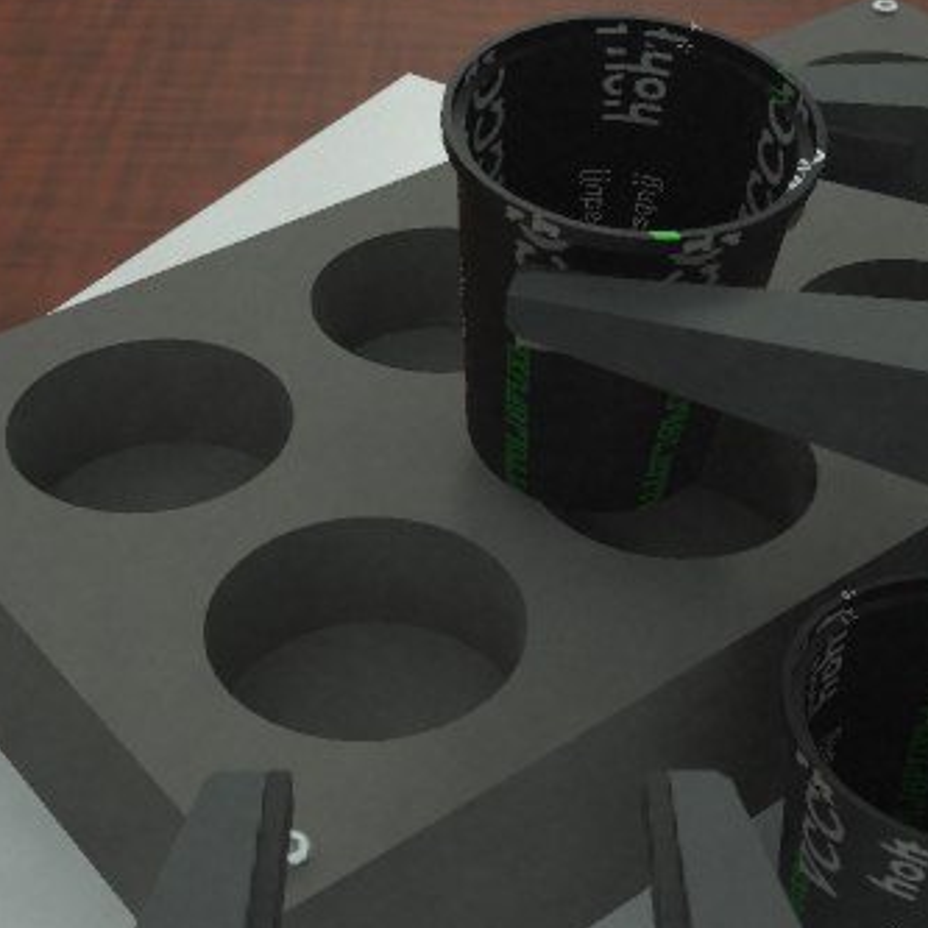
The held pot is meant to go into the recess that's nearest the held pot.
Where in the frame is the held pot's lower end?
[590, 422]

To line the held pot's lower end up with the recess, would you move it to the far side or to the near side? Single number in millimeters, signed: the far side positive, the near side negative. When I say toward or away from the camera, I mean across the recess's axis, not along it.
-2.9

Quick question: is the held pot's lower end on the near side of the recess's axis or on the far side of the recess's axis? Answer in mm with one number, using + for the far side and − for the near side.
2.9

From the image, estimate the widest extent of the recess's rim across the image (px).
293

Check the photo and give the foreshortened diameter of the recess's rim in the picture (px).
181

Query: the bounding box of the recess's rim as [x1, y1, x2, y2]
[524, 375, 817, 559]

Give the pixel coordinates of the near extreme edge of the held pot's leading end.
[579, 510]

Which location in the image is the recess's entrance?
[670, 462]

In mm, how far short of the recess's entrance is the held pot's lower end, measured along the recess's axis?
2.9 mm

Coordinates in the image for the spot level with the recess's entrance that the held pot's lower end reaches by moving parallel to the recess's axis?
[588, 440]

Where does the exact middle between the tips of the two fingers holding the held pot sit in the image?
[553, 190]

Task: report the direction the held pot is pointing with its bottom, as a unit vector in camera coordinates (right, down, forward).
[-0.05, 0.63, 0.77]

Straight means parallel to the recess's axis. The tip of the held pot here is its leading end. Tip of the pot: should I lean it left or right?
Right.

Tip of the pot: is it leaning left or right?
Left.

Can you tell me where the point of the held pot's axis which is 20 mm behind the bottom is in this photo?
[608, 295]

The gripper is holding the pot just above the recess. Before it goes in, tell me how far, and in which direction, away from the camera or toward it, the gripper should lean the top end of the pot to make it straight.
6 degrees, away from the camera

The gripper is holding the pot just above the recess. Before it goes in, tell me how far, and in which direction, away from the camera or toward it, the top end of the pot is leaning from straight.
6 degrees, toward the camera

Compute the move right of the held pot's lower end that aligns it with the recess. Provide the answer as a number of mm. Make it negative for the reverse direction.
10.4

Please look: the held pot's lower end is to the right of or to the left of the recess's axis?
left
